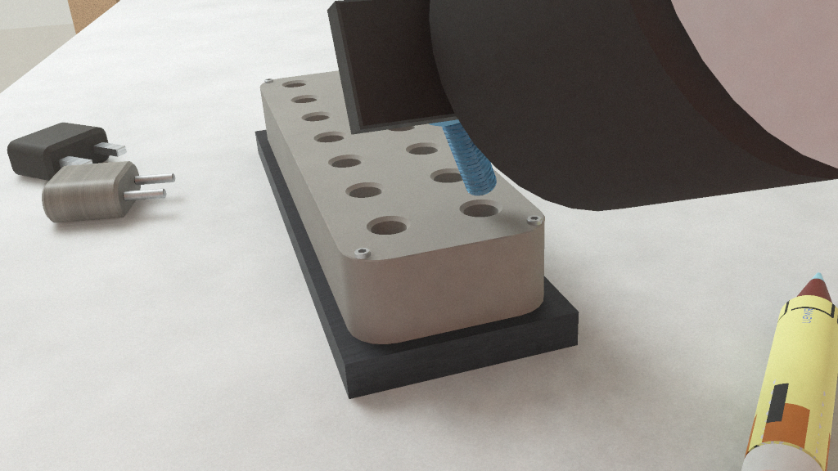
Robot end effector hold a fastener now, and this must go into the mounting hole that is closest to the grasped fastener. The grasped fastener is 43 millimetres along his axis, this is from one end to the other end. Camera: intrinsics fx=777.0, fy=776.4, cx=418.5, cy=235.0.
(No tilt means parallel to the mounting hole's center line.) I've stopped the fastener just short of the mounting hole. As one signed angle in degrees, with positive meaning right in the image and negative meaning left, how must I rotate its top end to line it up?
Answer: 13.4°
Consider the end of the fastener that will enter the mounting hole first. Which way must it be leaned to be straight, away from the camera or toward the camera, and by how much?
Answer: Toward the camera, 23.2°
